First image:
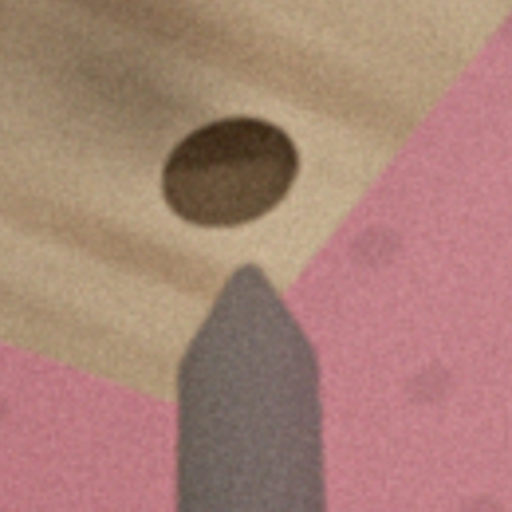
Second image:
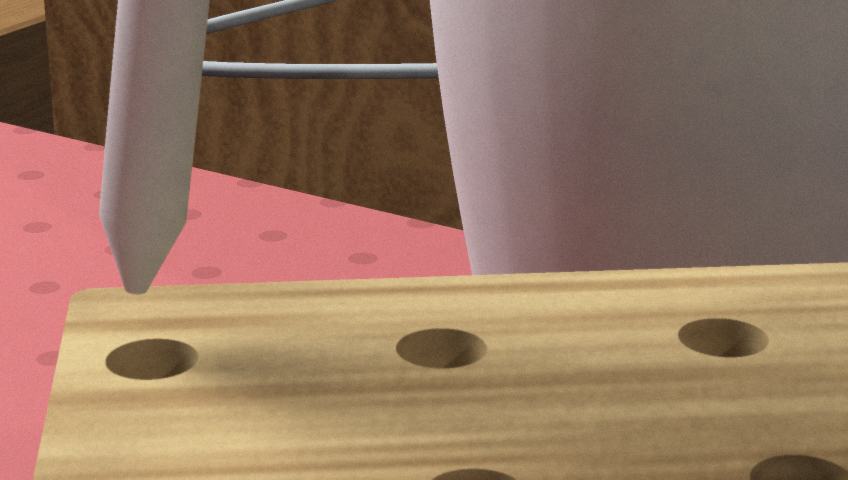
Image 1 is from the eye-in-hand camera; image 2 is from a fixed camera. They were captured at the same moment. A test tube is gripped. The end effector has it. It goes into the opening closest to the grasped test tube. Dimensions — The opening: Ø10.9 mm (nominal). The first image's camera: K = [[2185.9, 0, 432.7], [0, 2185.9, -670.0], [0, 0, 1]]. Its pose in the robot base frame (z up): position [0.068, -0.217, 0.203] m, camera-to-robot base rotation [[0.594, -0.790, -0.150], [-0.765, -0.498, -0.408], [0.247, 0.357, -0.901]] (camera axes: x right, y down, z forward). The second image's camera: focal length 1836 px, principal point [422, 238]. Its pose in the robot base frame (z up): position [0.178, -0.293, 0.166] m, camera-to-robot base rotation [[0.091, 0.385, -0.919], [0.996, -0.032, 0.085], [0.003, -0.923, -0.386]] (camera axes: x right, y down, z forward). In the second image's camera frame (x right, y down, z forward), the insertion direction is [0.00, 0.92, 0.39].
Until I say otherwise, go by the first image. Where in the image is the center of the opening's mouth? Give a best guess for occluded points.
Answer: [230, 173]
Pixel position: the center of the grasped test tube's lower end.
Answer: [248, 275]
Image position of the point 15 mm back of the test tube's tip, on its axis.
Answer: [250, 440]
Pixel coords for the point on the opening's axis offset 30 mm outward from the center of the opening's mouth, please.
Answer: [305, 496]
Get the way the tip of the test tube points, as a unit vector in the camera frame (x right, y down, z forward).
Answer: [-0.09, -0.34, 0.93]
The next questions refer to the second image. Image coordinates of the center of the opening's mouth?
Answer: [152, 358]
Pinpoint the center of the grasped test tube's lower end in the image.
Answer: [135, 290]
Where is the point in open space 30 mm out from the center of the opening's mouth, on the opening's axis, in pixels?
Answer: [137, 117]
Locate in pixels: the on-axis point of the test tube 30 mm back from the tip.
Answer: [160, 40]
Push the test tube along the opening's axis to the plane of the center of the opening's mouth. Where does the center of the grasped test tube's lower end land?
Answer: [139, 351]
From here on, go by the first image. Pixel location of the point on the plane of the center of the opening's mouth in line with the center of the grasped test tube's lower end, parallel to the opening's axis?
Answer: [230, 200]
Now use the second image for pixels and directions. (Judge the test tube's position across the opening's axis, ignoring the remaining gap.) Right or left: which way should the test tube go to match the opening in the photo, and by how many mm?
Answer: Right, 1 mm
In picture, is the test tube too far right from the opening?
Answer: No
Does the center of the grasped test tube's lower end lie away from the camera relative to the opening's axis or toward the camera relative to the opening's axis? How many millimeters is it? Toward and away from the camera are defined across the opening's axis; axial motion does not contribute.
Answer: Away, 2 mm
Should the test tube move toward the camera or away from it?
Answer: toward
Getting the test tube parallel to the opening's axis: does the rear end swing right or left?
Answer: Left
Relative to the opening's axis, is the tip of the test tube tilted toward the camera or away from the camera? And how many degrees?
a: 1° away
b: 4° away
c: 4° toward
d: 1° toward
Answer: c
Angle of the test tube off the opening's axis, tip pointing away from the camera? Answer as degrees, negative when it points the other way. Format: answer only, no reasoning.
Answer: -4
